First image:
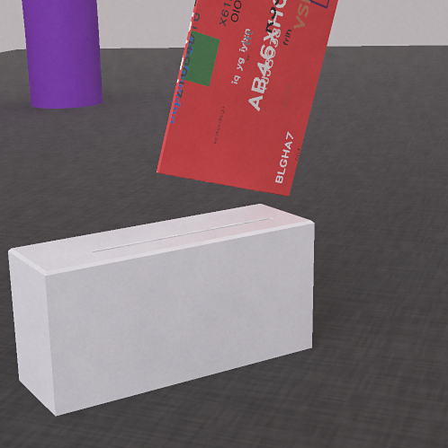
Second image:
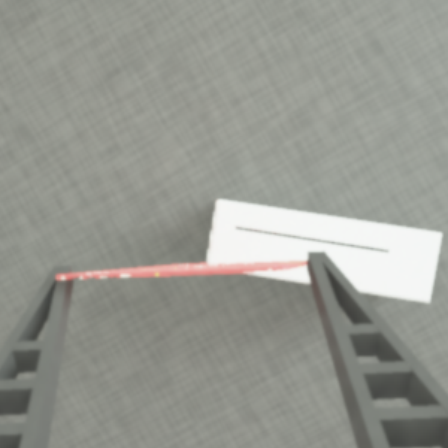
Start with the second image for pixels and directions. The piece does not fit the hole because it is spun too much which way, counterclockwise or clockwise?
counterclockwise
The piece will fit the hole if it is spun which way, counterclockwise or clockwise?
clockwise
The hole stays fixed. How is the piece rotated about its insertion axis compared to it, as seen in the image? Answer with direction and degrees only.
counterclockwise 12 degrees
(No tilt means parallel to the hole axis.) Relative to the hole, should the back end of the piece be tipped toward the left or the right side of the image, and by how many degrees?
Toward the right side, 17 degrees
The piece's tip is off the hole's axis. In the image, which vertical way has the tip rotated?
Down
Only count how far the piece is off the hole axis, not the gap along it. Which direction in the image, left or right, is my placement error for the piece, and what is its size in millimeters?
Left, 21.7 mm
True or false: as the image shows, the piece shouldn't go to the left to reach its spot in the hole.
True
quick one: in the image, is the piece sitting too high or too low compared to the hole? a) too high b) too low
b
